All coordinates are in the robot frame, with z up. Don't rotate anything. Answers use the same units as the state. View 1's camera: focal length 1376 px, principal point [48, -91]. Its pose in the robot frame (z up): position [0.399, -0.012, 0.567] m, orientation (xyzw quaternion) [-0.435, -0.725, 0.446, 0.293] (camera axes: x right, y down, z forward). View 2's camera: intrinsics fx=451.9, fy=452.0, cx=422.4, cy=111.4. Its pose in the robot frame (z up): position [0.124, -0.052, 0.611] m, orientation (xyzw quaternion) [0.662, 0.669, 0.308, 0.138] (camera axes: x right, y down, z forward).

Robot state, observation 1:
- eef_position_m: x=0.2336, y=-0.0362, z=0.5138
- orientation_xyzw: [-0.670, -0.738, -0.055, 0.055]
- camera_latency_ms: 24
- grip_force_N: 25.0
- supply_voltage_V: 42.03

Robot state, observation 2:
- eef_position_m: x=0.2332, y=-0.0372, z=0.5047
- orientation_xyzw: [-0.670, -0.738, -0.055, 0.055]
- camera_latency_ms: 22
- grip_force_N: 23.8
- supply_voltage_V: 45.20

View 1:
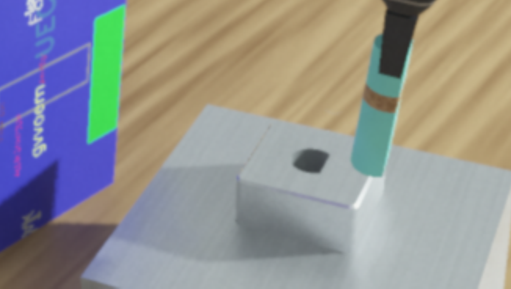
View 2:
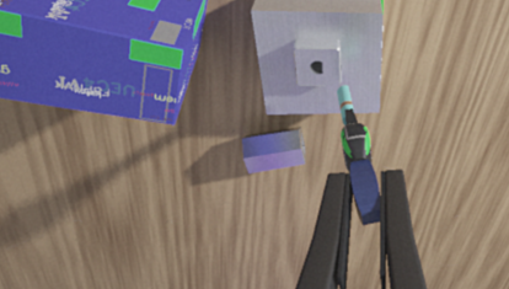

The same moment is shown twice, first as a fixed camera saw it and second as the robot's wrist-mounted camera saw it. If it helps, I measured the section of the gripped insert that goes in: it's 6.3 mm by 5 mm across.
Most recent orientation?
[-0.670, -0.738, -0.055, 0.055]
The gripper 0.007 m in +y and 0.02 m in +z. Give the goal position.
x=0.2332, y=-0.0302, z=0.5247
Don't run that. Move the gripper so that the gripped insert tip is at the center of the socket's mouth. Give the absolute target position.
x=0.2258, y=-0.0473, z=0.4971
